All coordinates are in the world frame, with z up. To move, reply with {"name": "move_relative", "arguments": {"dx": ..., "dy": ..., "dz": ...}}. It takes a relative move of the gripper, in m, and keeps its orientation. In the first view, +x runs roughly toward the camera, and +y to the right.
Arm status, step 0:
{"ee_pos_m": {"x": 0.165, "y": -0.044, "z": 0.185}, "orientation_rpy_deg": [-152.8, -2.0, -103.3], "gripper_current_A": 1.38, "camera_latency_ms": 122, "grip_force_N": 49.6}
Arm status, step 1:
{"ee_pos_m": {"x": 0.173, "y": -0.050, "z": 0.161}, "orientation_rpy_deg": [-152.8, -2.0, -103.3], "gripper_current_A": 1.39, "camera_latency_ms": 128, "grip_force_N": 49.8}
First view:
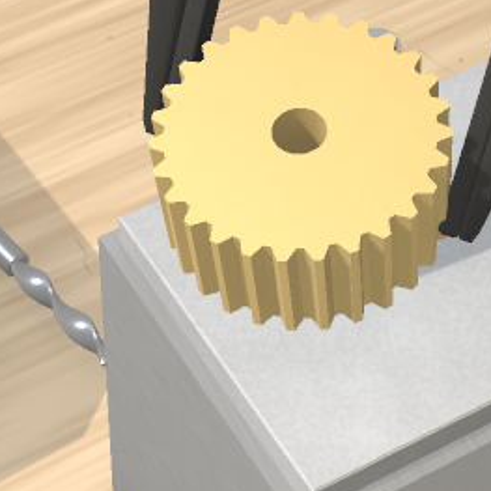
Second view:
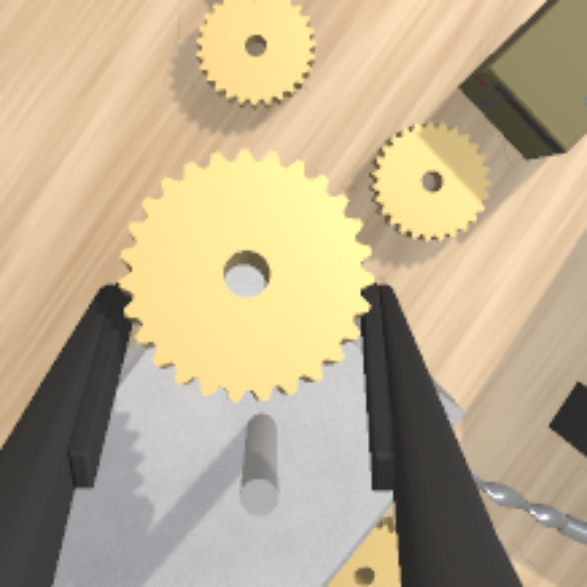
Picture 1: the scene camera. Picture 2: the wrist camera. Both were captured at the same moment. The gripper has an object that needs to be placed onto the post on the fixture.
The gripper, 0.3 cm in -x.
{"name": "move_relative", "arguments": {"dx": -0.003, "dy": 0.000, "dz": 0.000}}
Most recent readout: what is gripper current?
1.39 A
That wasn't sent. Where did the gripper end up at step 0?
{"x": 0.165, "y": -0.044, "z": 0.185}
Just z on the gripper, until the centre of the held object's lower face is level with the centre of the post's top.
{"name": "move_relative", "arguments": {"dx": 0.000, "dy": 0.000, "dz": -0.003}}
